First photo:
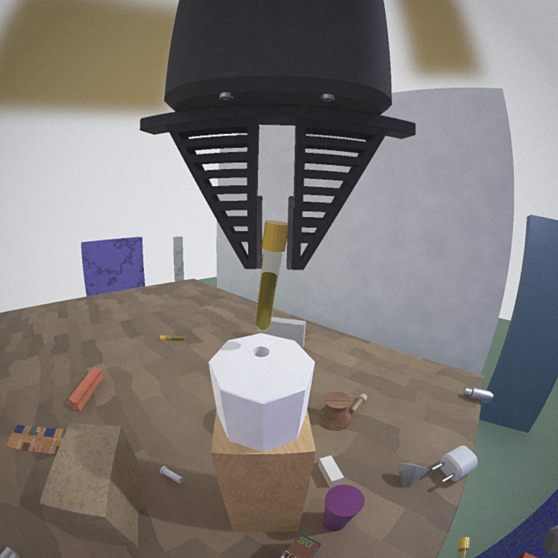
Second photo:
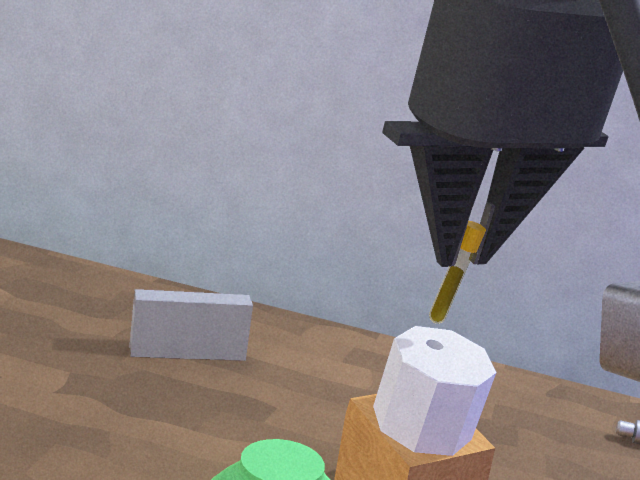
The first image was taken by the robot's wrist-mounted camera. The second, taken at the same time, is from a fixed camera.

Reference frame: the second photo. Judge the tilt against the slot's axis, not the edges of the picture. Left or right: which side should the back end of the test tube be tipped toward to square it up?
Left
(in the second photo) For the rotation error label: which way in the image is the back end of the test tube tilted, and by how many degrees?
Right, 5°
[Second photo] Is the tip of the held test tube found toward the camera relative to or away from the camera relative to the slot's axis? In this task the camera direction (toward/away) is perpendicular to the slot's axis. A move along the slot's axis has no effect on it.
Away
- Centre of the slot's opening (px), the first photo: (261, 351)
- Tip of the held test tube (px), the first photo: (262, 329)
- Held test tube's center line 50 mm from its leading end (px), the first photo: (276, 229)
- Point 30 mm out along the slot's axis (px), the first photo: (261, 297)
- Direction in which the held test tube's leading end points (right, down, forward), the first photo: [-0.15, 0.91, 0.38]
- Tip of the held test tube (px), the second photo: (434, 322)
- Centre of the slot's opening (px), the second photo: (434, 344)
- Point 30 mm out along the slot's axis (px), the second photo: (452, 291)
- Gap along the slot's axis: 9.6 mm
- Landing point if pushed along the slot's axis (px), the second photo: (429, 338)
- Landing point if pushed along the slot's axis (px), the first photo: (261, 345)
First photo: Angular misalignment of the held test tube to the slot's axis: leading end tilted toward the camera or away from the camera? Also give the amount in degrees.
Away, 1°
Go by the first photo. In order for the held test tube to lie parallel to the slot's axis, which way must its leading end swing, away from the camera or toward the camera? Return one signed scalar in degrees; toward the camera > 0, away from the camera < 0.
1
